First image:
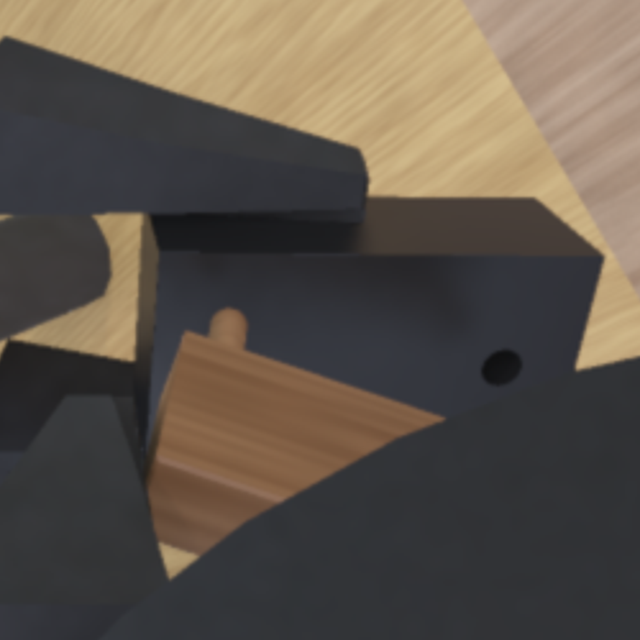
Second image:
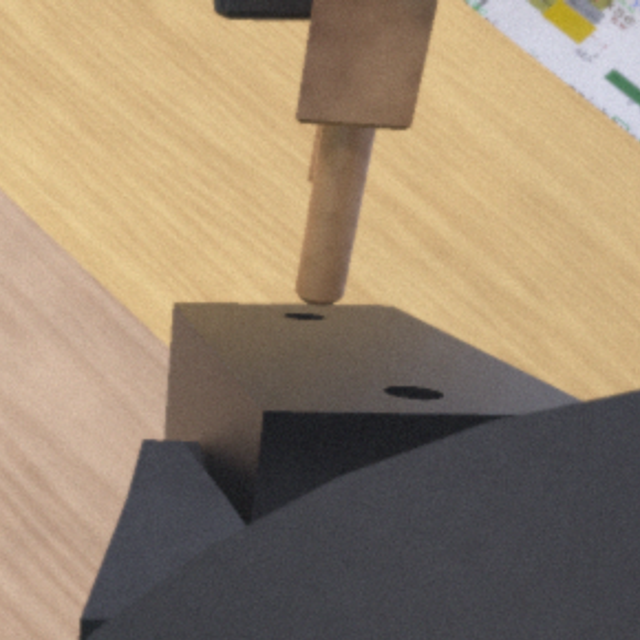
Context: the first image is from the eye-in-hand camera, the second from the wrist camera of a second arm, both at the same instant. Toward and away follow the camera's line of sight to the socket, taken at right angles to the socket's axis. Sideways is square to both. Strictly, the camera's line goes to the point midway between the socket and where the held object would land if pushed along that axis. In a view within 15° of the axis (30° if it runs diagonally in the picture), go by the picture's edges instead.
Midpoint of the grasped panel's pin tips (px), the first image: [383, 375]
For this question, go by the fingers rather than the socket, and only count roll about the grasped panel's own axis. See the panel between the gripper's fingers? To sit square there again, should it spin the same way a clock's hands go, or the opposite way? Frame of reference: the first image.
It should spin the opposite way to a clock's hands, by 15°.
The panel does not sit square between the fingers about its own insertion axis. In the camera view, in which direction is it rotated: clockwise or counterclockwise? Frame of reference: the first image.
Clockwise
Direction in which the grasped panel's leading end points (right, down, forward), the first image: [0.18, -0.50, 0.84]
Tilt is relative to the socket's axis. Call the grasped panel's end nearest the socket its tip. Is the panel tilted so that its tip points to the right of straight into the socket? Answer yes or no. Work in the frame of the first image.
yes
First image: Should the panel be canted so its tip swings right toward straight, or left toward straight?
Left
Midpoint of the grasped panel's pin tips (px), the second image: [322, 233]
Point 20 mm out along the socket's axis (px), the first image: [394, 440]
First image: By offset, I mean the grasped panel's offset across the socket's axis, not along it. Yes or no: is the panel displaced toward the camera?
Yes
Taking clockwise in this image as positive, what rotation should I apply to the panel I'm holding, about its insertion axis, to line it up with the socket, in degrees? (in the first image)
-15°
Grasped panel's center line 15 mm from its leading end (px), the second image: [348, 81]
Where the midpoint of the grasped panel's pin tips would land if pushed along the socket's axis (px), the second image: [308, 347]
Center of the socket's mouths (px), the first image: [354, 367]
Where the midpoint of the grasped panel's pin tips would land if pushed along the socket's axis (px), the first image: [359, 334]
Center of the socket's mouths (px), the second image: [349, 348]
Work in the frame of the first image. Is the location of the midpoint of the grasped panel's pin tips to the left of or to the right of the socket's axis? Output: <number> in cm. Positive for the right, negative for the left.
0.3
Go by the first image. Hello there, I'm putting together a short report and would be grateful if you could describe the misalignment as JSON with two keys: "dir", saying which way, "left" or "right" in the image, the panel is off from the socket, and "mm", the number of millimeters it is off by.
{"dir": "right", "mm": 3}
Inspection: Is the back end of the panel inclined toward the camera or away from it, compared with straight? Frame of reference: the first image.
The back end is inclined 7° toward the camera.
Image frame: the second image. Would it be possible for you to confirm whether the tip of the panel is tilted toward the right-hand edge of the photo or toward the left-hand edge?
It is tilted toward the left-hand edge.
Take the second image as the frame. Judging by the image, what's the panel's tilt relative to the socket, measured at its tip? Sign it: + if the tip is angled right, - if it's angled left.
-3°
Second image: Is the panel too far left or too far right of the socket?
left
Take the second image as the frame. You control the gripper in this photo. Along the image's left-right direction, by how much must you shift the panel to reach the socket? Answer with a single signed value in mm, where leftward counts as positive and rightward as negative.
-4 mm
